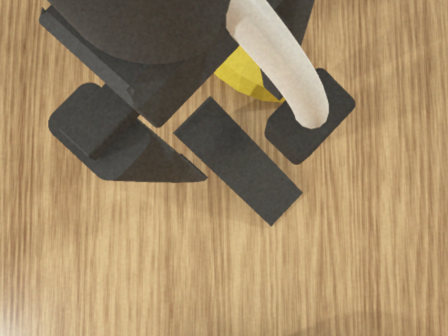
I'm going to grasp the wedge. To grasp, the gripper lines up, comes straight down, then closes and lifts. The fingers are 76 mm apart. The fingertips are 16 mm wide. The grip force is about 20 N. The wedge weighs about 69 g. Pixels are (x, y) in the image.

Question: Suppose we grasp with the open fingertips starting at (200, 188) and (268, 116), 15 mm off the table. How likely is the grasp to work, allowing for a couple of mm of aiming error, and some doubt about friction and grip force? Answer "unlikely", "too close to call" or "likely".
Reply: likely
